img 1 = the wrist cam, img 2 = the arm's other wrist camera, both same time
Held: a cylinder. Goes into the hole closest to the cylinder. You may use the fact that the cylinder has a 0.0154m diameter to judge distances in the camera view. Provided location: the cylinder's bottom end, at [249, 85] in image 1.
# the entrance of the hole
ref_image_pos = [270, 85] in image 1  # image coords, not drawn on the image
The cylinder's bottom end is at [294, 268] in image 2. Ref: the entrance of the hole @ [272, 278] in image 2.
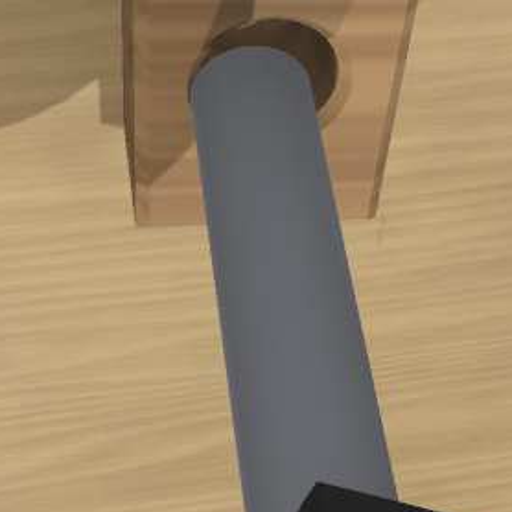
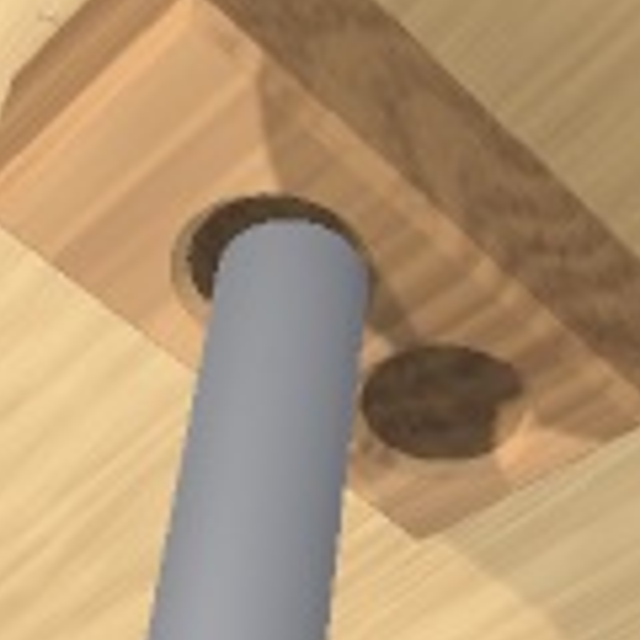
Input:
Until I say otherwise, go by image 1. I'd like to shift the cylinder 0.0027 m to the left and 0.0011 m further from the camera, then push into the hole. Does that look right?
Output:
No. That move goes the wrong way. Move the cylinder 0.0027 m to the right and 0.0011 m further from the camera. Then guide it straight in.
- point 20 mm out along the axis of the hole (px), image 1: [294, 196]
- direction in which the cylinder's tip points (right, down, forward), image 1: [-0.15, -0.82, 0.56]
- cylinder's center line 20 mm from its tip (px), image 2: [272, 411]
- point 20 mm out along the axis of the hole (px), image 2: [245, 421]
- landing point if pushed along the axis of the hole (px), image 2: [295, 266]
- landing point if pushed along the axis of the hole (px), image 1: [248, 83]
